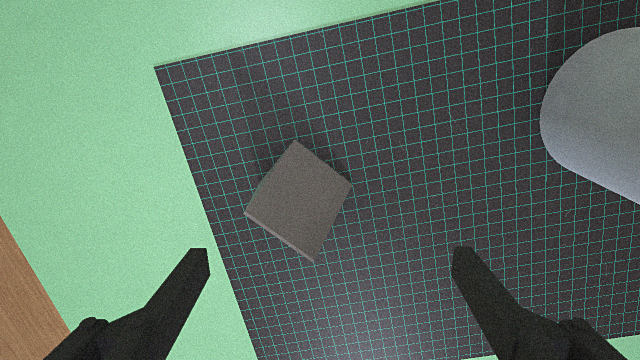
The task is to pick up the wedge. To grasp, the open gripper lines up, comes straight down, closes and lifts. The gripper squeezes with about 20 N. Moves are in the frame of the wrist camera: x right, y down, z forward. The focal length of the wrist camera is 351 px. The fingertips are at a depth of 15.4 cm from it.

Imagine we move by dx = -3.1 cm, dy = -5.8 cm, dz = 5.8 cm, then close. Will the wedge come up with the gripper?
No
